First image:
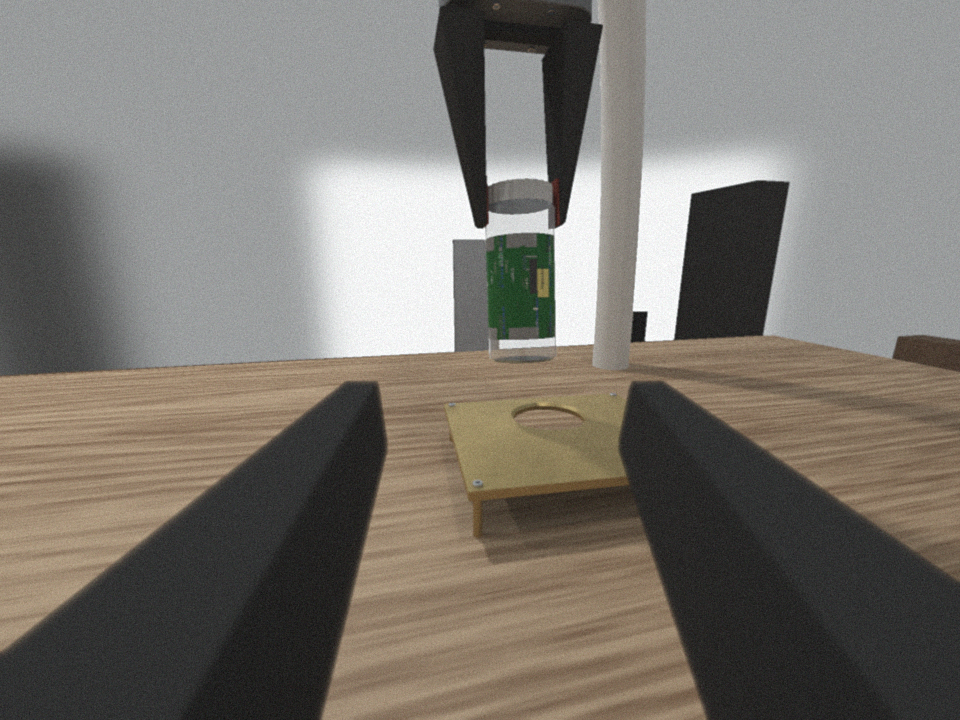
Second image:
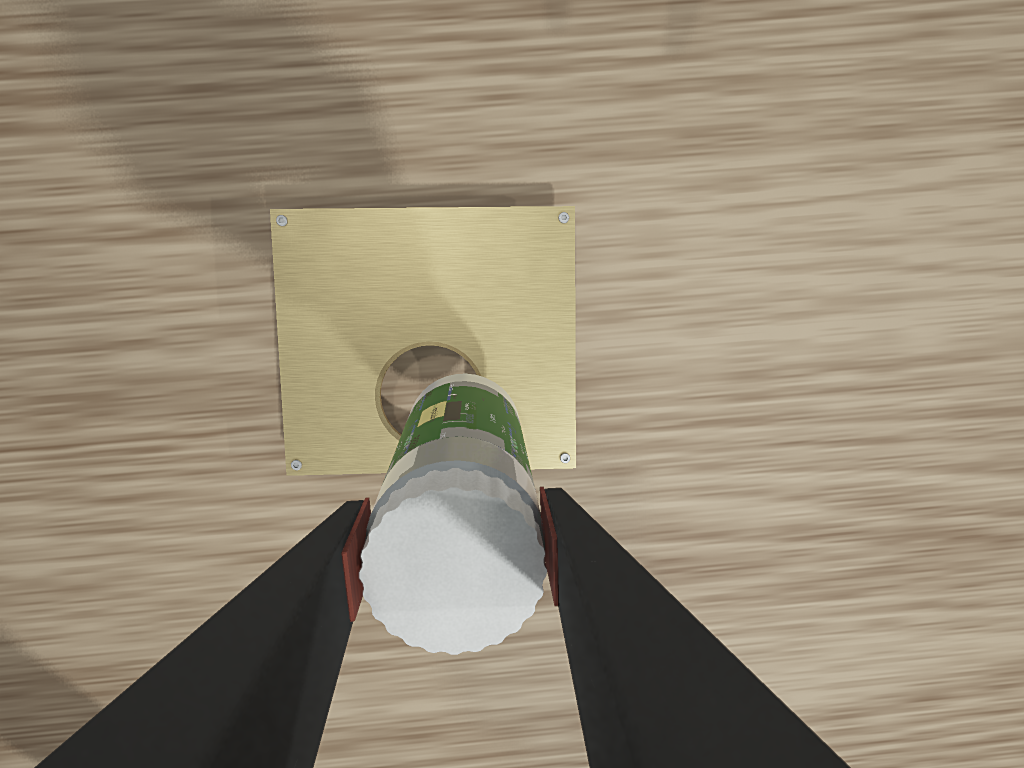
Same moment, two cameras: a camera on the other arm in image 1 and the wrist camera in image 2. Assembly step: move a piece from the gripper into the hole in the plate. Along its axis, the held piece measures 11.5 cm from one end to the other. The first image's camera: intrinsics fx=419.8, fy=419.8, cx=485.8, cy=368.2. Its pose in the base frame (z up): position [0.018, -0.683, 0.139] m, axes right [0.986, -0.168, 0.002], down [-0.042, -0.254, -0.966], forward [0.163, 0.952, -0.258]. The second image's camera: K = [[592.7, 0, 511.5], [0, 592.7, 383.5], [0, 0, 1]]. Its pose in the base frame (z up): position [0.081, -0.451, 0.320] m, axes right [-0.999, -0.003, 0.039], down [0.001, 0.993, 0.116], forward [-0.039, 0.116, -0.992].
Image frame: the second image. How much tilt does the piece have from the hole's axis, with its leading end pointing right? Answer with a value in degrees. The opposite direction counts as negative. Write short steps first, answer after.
Leading end at (464, 426)
50 mm back along its center line: (461, 470)
If it were straight, that would be at (458, 453)
The difference has a component of 2.4 px right
At about 2.91 px/mm, that's 2.4 / 2.91 = 0.8 mm
Its back end leans asin(0.8 / 50) = 1° that way, so its leading end points left
Final answer: -1

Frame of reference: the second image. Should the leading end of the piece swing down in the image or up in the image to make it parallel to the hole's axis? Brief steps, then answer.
Leading end at (464, 426)
50 mm back along its center line: (461, 470)
If it were straight, that would be at (458, 453)
The difference has a component of 17.8 px down in the image
At about 2.84 px/mm, that's 17.8 / 2.84 = 6.3 mm
Its back end leans asin(6.3 / 50) = 7° that way, so its leading end points up in the image
Final answer: down

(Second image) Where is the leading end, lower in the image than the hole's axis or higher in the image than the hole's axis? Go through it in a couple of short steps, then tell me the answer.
Leading end at (464, 426), hole at (430, 396)
Gap along the axis ≈ 40.5 mm
Pushed straight in, it lands at (467, 410)
Its miss has a component of 14.4 px down in the image
Scale that way ≈ 2.0 px/mm
Offset = 14.4 / 2.0 = 7.2 mm
Final answer: lower
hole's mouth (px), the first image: (548, 415)
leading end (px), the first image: (522, 359)
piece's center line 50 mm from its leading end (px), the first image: (520, 287)
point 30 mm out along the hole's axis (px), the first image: (550, 375)
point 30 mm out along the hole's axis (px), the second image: (423, 406)
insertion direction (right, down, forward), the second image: [-0.04, -0.12, 0.99]
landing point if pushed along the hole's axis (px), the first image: (521, 413)

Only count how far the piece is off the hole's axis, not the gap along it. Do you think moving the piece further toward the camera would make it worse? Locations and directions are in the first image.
No

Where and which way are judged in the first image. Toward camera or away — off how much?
1.5 mm away from the camera.
